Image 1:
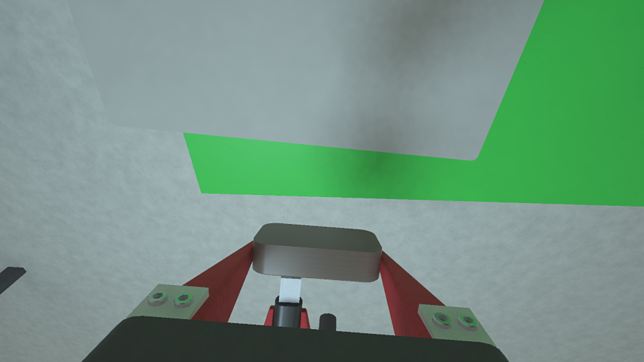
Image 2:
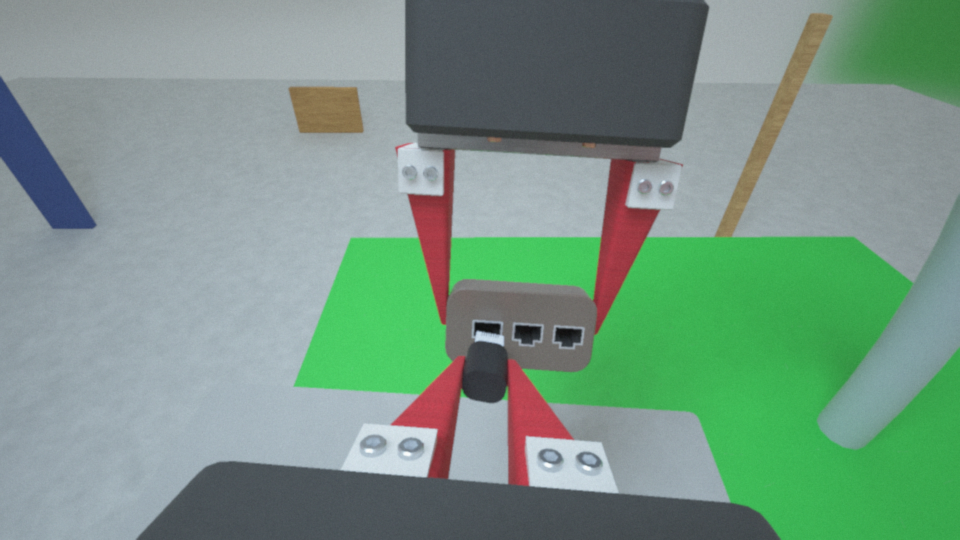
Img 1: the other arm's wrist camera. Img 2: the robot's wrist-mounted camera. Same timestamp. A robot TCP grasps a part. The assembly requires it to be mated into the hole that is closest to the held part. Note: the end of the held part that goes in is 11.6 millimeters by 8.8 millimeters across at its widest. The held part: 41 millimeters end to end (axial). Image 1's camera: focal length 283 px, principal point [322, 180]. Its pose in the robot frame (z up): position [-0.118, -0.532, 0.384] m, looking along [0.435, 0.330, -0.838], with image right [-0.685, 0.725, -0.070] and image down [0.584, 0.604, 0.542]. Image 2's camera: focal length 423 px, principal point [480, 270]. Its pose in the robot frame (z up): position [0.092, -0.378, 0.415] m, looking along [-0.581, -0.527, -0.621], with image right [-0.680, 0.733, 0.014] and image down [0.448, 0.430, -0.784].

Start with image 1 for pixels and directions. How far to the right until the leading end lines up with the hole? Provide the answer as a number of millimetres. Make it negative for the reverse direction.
-1.1
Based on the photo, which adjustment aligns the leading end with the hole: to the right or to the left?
Left
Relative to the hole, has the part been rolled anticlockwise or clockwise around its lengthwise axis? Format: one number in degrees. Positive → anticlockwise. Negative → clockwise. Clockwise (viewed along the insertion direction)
-6.0
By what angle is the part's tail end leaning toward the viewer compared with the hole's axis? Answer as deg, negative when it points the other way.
0.0
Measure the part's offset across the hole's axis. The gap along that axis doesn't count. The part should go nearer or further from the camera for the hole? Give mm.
Nearer, 1.2 mm.
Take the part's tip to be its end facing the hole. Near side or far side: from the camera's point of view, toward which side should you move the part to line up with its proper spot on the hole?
Near side
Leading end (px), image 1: [291, 275]
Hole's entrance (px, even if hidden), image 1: [290, 261]
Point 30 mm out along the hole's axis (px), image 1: [287, 310]
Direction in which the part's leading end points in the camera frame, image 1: [0.10, -0.99, -0.14]
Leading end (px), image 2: [488, 340]
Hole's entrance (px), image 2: [487, 329]
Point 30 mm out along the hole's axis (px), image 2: [486, 358]
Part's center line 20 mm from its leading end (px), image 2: [486, 360]
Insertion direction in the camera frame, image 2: [0.03, -0.23, 0.97]
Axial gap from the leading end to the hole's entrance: 9.1 mm
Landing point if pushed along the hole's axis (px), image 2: [489, 332]
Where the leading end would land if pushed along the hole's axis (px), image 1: [292, 260]
